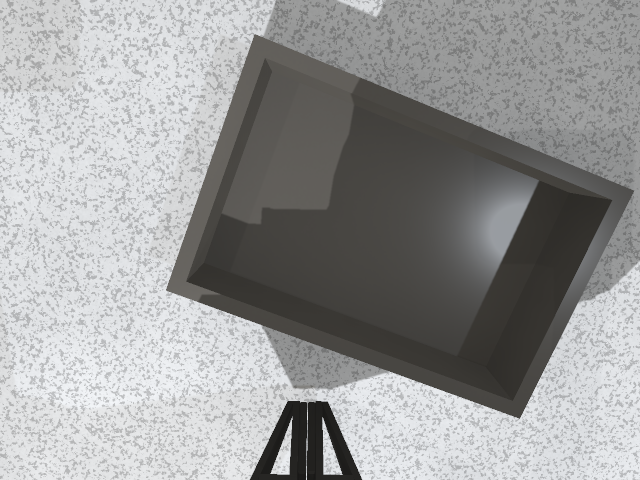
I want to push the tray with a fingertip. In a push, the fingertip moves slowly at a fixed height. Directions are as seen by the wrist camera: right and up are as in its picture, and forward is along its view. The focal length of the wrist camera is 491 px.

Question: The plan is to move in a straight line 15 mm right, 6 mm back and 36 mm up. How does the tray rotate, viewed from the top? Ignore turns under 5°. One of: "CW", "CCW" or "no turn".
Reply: no turn
